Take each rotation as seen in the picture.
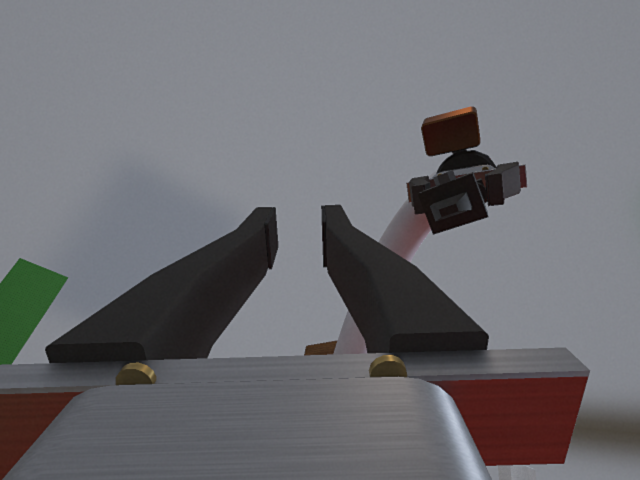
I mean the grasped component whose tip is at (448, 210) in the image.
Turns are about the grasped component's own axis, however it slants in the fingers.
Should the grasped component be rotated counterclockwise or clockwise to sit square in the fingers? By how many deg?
13.3 deg clockwise
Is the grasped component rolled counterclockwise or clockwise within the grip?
Counterclockwise
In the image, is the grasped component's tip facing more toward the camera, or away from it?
Toward
